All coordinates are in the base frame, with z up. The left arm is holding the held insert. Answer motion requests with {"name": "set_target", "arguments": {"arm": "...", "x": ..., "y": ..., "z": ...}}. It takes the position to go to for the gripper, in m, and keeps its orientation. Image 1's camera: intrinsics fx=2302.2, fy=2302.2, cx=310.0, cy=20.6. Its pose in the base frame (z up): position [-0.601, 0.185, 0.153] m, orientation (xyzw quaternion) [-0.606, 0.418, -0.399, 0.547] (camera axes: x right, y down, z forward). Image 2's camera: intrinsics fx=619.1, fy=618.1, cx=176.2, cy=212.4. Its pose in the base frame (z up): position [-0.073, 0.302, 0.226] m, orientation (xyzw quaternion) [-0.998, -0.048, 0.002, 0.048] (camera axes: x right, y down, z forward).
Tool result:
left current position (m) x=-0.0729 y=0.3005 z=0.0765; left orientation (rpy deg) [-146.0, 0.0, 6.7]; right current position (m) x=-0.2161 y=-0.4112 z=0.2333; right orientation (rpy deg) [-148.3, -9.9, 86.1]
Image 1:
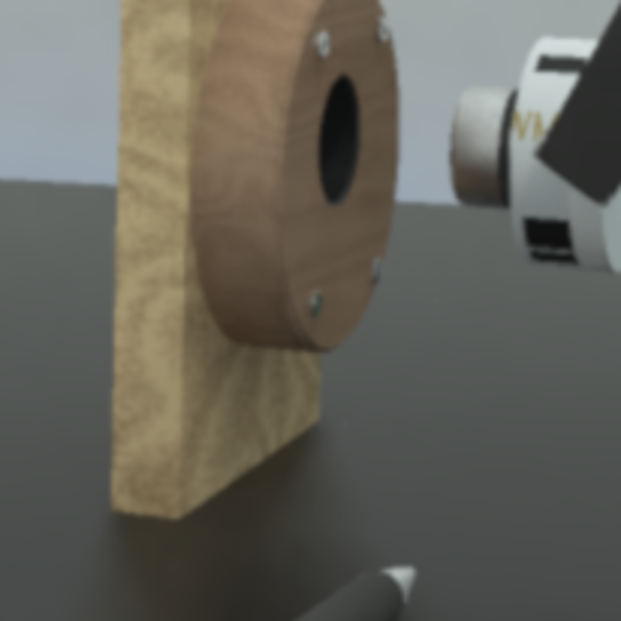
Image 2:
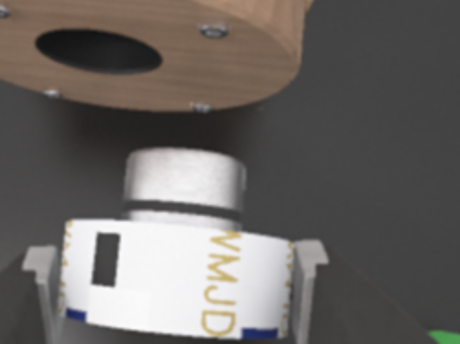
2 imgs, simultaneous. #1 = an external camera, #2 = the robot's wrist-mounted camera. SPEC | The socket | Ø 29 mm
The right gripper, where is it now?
x=-0.2161 y=-0.4112 z=0.2333
